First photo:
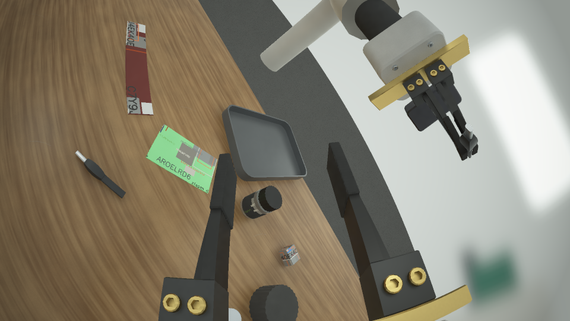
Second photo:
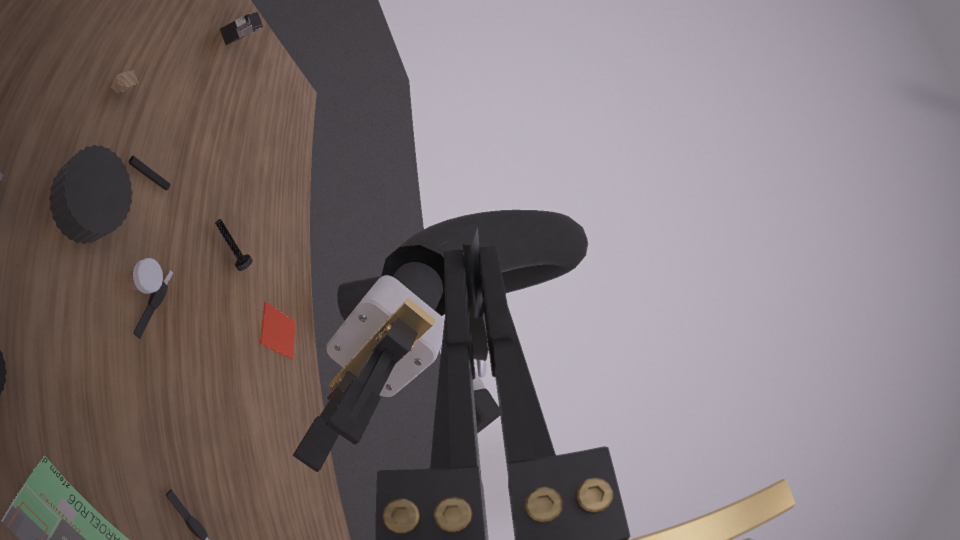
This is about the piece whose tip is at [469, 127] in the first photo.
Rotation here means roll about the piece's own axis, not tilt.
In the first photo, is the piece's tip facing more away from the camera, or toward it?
Toward
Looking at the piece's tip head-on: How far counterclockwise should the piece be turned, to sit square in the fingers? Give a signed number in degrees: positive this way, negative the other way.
-16.7
